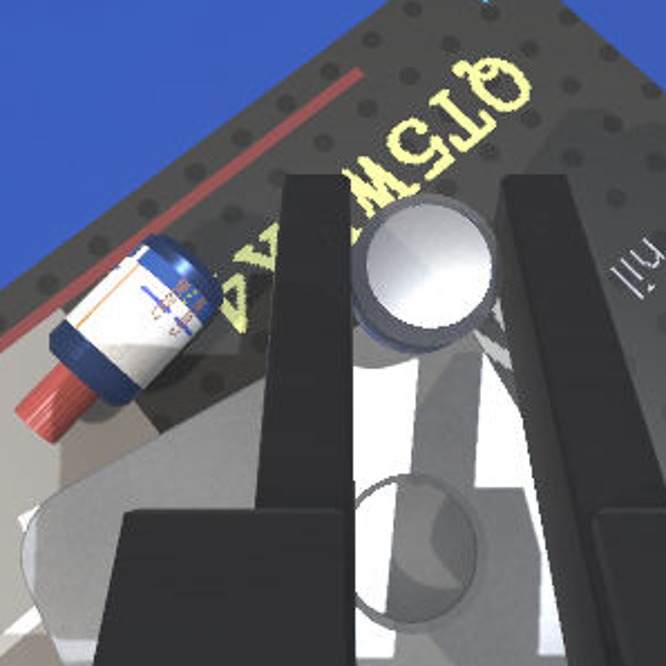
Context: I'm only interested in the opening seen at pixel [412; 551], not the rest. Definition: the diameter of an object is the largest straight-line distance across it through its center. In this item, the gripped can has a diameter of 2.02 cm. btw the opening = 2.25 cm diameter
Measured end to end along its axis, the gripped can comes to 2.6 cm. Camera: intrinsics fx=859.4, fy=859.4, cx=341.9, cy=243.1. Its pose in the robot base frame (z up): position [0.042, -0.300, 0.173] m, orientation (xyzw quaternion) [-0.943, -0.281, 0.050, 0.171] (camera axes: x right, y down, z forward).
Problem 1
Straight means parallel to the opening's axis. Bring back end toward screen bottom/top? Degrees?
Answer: Toward screen top, 3°

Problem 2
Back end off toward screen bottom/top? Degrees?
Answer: Toward screen bottom, 3°

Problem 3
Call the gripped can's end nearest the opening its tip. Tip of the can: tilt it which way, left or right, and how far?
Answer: 4° to the left

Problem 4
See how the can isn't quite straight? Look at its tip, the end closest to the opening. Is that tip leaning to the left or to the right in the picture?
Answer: Right

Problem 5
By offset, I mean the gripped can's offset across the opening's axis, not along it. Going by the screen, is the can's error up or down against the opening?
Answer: The error is up on the screen.

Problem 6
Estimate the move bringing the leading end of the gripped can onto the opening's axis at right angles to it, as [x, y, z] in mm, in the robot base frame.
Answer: [23.4, -33.2, -4.7]

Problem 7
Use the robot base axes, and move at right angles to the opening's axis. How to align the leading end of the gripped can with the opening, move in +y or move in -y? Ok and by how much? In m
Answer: 0.0332 m -y

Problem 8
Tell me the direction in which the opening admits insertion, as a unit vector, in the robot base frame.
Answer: [-0.11, 0.06, -0.99]

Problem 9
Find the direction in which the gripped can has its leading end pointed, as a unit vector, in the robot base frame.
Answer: [-0.09, 0.14, -0.99]

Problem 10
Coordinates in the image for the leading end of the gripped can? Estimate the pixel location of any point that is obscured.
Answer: (412, 291)

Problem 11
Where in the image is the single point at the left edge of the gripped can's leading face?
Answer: (362, 291)

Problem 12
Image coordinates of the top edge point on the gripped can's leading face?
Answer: (412, 242)

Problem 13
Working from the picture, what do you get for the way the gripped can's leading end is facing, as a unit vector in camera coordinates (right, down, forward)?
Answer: [0.00, 0.19, 0.98]

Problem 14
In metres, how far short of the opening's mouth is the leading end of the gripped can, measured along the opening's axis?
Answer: Hard to tell from nearly end-on: probably 0.0080 to 0.0240 m. A side view would help.

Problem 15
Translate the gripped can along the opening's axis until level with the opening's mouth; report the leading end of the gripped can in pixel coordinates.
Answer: (400, 308)

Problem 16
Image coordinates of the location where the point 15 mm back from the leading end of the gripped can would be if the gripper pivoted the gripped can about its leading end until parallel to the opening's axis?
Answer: (428, 271)
